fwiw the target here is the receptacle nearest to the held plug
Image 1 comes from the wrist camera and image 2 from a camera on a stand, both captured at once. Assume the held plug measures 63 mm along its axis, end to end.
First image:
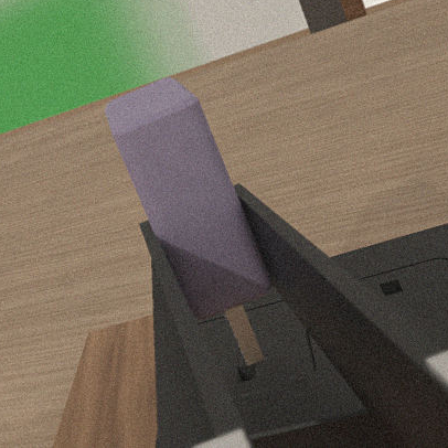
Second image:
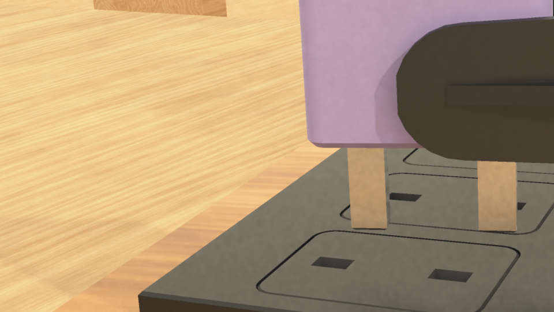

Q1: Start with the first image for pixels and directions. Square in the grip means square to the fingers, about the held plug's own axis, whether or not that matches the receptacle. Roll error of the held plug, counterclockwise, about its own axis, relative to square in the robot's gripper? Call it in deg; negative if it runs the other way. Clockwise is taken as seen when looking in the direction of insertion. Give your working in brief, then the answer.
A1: Across its tip, its midline runs from (234, 339) to (250, 333)
Square in the fingers, that would run from (235, 339) to (250, 333)
So it's rolled about 2° clockwise
So: -2
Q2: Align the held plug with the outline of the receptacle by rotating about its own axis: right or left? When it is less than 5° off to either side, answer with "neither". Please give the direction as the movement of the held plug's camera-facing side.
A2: left
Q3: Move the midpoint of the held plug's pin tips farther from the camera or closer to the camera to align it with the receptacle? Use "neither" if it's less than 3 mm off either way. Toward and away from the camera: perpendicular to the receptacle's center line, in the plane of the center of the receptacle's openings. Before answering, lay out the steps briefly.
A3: The first image: tip at (242, 336), receptacle at (244, 349)
The second image: tip at (433, 228), receptacle at (390, 269)
Let g be the gap along the axis, d the offset away from the first image's camera, and s the offset to the right in the first image
s ≈ 0.8 mm
In the first image it looks 2.9 mm out along the axis: 0.88 g + 0.48 d = 2.9
In the second image it looks 7.9 mm across the axis (right is positive): -0.98 d + 0.2 s = 7.9
Solving: g = 7.6 mm, d = -7.9 mm
So: farther
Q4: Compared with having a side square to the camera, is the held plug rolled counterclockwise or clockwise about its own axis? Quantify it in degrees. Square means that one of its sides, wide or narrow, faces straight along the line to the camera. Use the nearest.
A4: counterclockwise, 2°
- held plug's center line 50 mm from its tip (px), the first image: (165, 150)
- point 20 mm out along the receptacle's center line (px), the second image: (385, 160)
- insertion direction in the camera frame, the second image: [0.07, 0.96, 0.28]
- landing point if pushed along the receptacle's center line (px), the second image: (435, 269)
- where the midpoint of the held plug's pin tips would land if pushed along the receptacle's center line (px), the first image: (253, 363)
